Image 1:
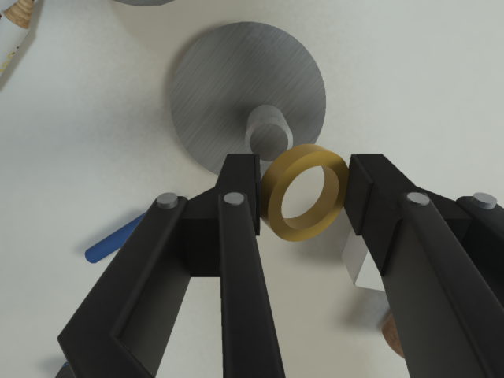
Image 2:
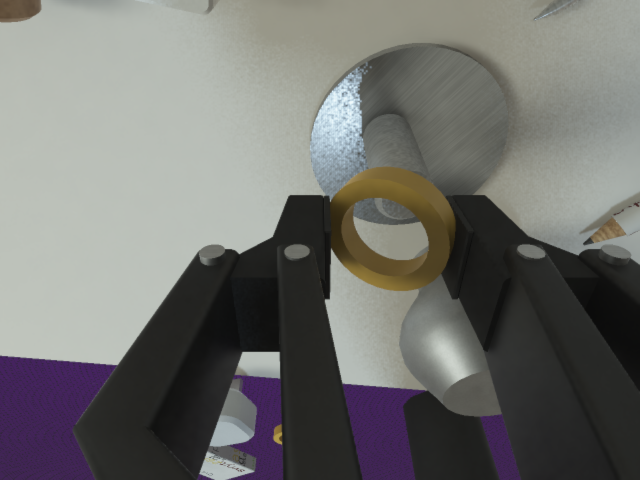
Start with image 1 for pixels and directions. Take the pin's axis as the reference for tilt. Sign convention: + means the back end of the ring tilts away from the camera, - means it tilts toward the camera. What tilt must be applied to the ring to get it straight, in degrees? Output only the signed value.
-14

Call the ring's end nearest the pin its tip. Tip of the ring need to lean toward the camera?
No

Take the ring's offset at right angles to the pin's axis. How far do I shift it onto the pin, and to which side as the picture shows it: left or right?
5.7 mm to the left

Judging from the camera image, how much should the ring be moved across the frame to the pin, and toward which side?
5.7 mm toward the left

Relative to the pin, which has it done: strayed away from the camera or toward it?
away

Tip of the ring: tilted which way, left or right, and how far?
26° to the left
